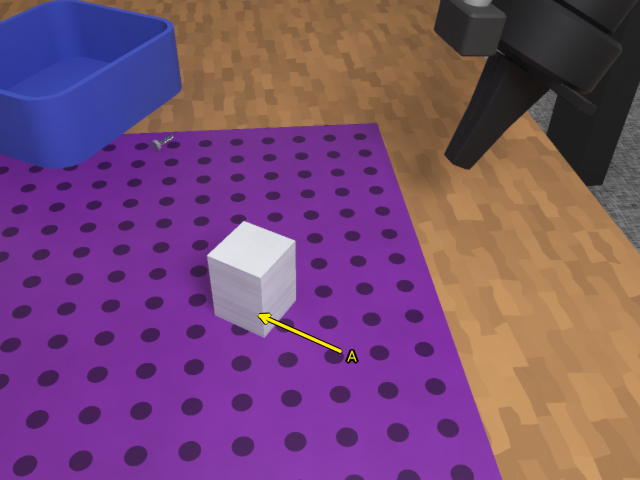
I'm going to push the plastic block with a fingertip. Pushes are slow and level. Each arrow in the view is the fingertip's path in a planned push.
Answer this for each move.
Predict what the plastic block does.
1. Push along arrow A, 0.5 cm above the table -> It slides, and turns clockwise by about 25° (seen from above).
